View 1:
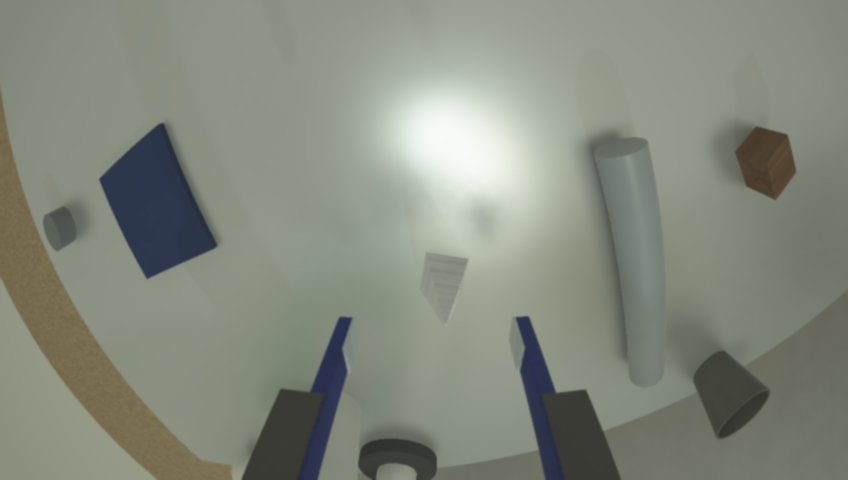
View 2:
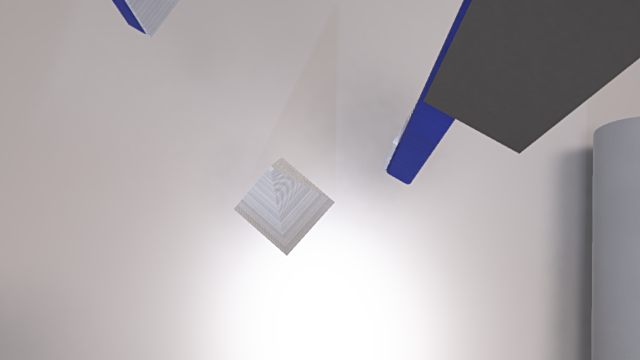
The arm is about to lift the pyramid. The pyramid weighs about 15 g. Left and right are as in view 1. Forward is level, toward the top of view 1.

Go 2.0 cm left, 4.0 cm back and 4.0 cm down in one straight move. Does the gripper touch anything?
No.
